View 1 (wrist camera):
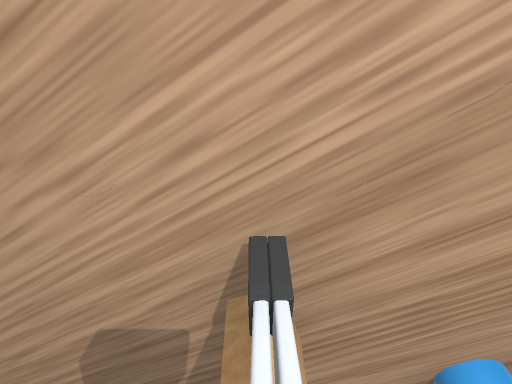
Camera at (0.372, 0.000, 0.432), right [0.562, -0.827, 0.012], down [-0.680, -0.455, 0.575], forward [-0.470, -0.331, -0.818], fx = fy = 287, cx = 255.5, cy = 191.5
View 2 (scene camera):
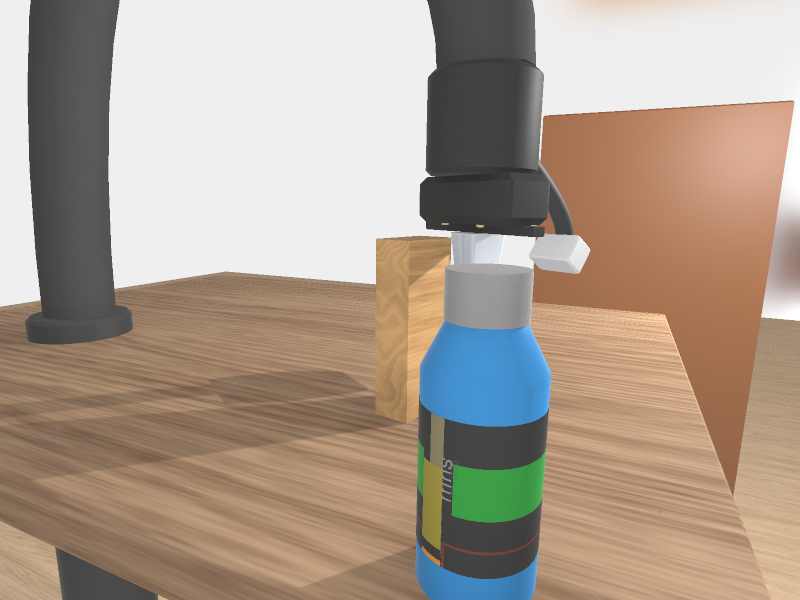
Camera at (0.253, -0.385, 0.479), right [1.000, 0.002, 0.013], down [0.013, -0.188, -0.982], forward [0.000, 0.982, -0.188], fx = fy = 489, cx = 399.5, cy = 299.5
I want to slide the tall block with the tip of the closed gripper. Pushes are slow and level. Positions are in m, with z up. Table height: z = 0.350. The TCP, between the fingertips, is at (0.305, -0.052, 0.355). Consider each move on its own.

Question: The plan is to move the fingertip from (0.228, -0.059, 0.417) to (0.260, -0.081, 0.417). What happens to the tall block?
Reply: It starts to tip over.

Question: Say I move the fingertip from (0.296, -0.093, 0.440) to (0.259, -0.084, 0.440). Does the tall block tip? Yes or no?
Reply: Yes
